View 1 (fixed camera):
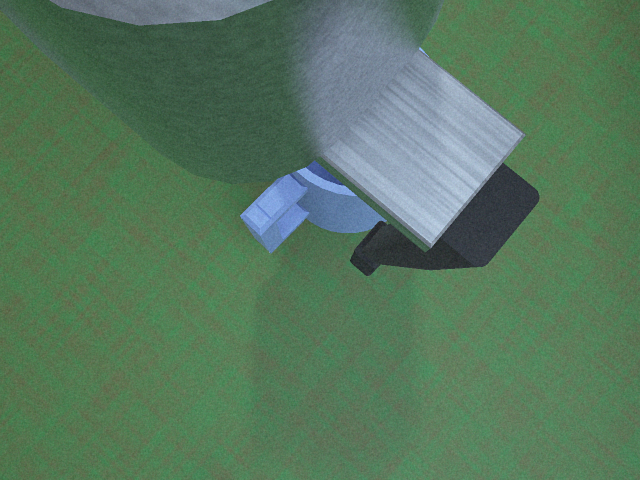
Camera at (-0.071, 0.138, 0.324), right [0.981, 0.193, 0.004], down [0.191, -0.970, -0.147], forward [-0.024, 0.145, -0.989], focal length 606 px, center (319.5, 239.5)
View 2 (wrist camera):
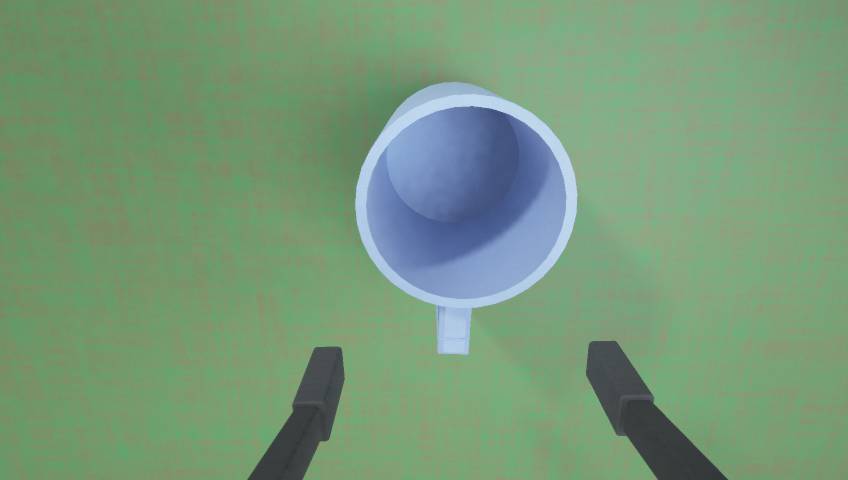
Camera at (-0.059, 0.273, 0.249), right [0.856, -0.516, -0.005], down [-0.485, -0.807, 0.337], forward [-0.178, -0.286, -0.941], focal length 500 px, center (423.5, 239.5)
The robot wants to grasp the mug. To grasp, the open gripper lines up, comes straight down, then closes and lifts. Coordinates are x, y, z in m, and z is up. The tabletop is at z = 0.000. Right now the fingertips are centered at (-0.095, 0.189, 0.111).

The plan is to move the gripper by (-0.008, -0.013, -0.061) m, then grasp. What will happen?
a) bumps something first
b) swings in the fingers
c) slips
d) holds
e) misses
d

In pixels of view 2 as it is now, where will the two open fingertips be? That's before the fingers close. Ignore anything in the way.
(365, 314) and (539, 310)

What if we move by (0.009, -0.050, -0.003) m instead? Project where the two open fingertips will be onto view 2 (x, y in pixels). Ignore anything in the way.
(445, 451) and (668, 447)

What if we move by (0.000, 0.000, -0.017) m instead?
(351, 336) and (572, 331)

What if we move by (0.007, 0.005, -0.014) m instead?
(358, 320) and (586, 315)

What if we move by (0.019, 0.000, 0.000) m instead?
(393, 336) and (642, 331)
